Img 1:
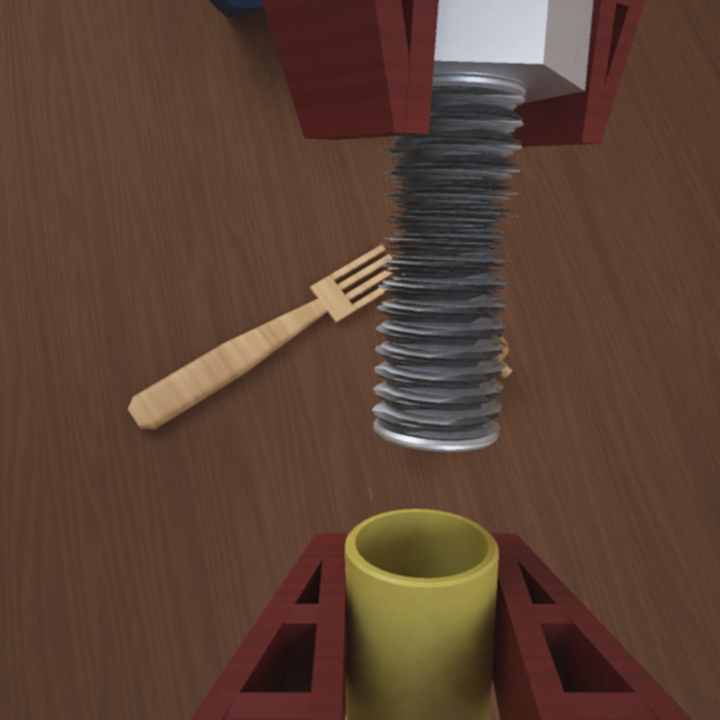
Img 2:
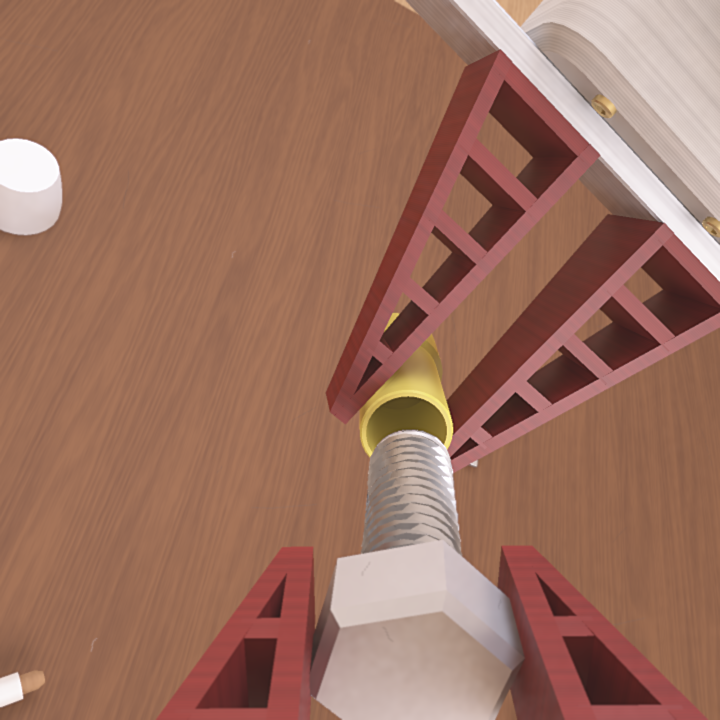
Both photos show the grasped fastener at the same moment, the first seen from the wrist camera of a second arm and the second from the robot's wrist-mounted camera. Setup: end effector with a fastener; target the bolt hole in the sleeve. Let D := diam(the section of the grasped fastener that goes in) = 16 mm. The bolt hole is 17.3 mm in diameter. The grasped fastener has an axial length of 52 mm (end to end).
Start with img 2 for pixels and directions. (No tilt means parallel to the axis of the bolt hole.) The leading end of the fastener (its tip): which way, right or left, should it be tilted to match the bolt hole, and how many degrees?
Left, 4.4°
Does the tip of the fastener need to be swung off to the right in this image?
No.
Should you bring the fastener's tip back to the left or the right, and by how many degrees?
The left, 4.4°
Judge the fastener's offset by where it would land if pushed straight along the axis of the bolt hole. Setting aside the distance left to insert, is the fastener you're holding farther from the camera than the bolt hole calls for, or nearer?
Nearer
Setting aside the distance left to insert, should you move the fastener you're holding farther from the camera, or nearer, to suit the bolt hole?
Farther
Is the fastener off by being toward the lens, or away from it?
Toward the lens, 1.6 mm.
